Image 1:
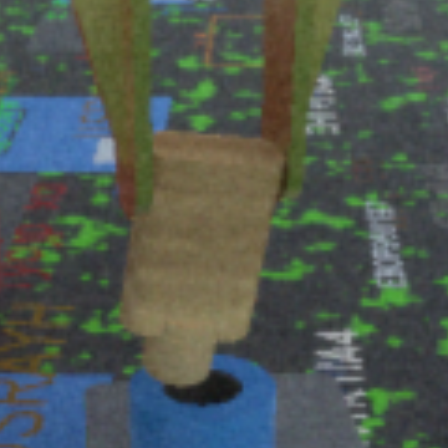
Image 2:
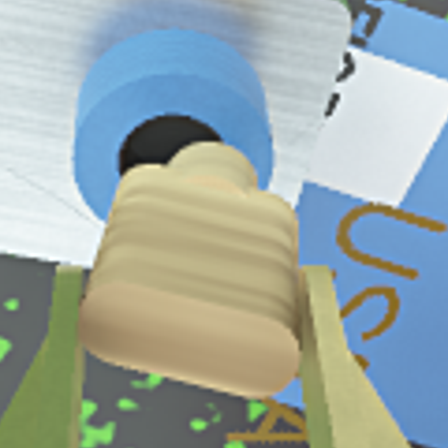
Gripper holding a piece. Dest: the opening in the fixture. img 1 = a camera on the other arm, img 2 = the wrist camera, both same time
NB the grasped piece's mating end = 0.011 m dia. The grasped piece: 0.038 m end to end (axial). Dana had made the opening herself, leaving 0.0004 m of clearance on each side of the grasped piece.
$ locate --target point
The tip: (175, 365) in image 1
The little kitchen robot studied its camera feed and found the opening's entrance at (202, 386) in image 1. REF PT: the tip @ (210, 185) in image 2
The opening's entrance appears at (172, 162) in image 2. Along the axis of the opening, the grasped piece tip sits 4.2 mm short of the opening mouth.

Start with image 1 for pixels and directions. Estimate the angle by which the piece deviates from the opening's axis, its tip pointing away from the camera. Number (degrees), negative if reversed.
9

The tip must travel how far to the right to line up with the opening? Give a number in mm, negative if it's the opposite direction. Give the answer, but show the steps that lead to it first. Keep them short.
Tip at (175, 365), opening at (202, 386)
Gap along the axis ≈ 4.2 mm
Pushed straight in, it lands at (175, 389)
Its miss has a component of 26.2 px to the left
Scale that way ≈ 6.23 px/mm
Offset = 26.2 / 6.23 = 4.2 mm
So: 4.2

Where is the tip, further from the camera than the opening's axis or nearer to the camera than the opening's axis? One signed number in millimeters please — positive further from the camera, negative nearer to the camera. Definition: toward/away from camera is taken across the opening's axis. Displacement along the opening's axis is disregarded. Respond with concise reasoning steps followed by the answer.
Image 1: tip at (175, 365), opening at (202, 386)
Image 2: tip at (210, 185), opening at (172, 162)
Let g be the gap along the axis, d the offset away from image 1's camera, and s the offset to the right in image 1
s ≈ -4.2 mm
In image 1 it looks 3.3 mm out along the axis: 0.88 g + 0.47 d = 3.3
In image 2 it looks 2.7 mm out along the axis: 0.52 g + 0.8 d - 0.29 s = 2.7
Solving: g = 4.2 mm, d = -0.9 mm
So: -0.9
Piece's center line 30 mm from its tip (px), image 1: (205, 200)
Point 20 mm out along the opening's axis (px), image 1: (202, 271)
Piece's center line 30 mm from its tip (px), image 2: (194, 299)
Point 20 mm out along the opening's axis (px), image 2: (175, 262)
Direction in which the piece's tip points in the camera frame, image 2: [0.09, -0.31, 0.95]
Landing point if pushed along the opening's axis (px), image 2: (209, 165)

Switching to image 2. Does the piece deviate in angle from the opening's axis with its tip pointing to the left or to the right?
Right

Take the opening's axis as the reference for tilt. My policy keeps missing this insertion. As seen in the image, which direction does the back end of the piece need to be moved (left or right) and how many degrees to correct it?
Right, 5 degrees
